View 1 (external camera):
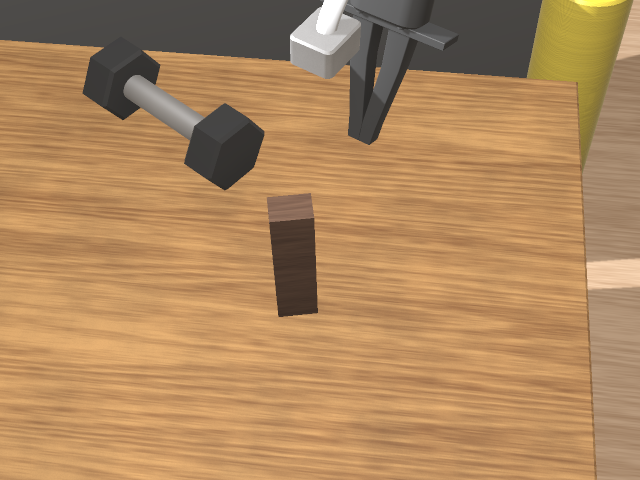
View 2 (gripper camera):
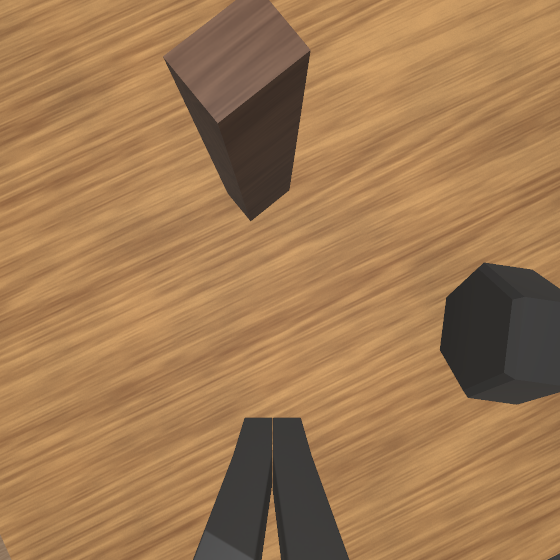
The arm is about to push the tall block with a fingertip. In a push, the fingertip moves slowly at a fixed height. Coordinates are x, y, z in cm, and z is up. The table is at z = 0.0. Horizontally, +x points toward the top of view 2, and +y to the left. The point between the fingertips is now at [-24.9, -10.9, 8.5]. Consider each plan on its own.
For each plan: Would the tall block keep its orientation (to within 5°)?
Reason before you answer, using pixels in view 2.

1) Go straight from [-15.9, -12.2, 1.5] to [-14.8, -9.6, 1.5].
Center of mass: [252, 150]
Path: [296, 223] to [251, 204]
Looking along the push, its line passes 1.2 cm left of the center of mass.
Pushing on the left turns it clockwise.
Answer: No.

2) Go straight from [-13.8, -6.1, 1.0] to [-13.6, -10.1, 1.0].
Center of mass: [252, 150]
Path: [192, 190] to [260, 187]
The line of the push goes through the center of mass.
That leaves almost no lever to turn it.
Answer: Yes.
